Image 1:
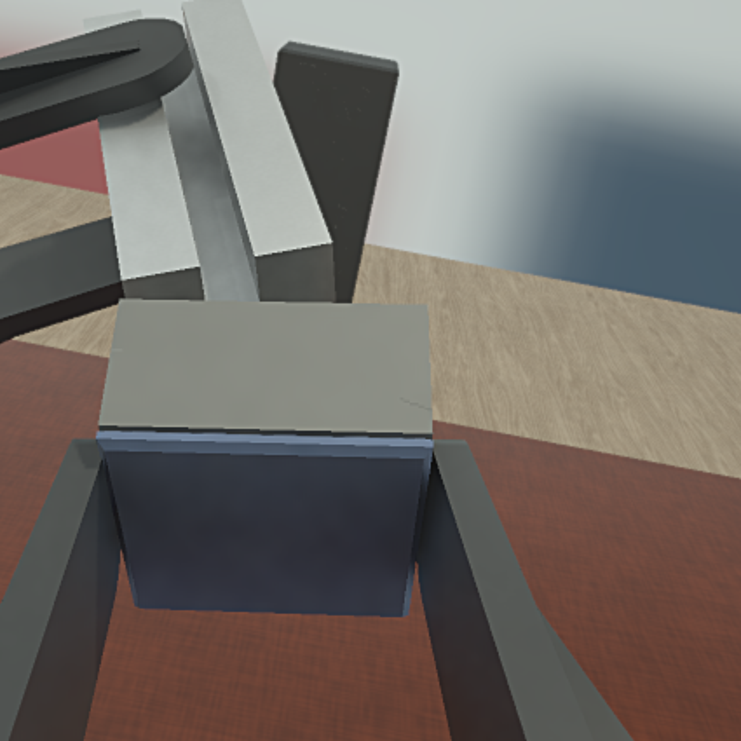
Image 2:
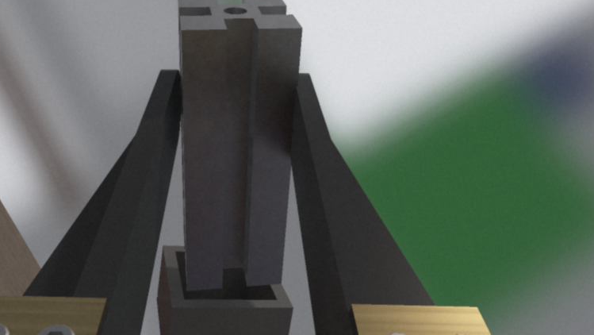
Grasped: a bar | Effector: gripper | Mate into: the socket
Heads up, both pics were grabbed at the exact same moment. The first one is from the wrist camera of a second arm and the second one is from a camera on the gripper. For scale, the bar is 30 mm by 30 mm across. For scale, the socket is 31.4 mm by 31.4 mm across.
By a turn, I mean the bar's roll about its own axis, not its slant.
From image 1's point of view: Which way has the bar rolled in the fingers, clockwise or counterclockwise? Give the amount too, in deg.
clockwise, 7.7°

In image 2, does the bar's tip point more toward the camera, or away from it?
away

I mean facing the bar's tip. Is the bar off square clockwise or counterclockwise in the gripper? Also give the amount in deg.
clockwise, 7.7°

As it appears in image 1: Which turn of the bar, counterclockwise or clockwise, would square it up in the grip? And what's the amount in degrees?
counterclockwise, 7.7°

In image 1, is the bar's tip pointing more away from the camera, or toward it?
toward
